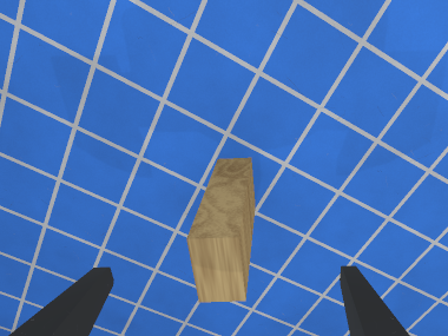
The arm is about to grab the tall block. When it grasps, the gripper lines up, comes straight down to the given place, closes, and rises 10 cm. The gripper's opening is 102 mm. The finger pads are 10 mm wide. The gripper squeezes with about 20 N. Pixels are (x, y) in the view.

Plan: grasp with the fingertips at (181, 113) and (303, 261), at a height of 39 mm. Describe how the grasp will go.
It slips out as the fingers close.
